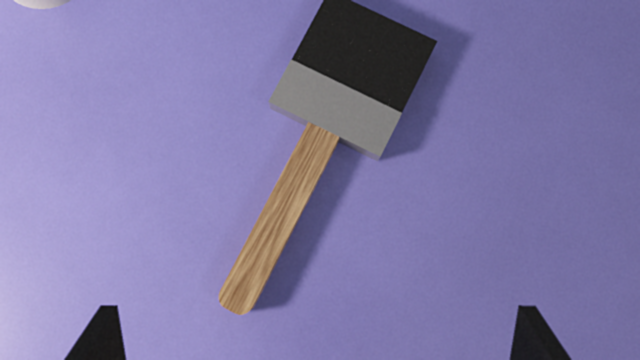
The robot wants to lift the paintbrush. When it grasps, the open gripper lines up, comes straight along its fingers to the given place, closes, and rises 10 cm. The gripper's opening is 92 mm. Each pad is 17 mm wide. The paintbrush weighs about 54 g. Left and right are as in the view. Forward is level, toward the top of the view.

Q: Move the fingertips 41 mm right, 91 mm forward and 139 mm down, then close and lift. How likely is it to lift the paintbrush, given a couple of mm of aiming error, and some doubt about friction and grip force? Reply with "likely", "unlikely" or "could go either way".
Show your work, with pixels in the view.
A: Open fingertips: (309, 120) and (483, 120)
Their height above the table: 8 mm
Way in: a finger hits the paintbrush at (309, 140).
Answer: unlikely

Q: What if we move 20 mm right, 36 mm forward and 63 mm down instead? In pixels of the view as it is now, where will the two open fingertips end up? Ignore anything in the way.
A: (246, 208) and (496, 209)
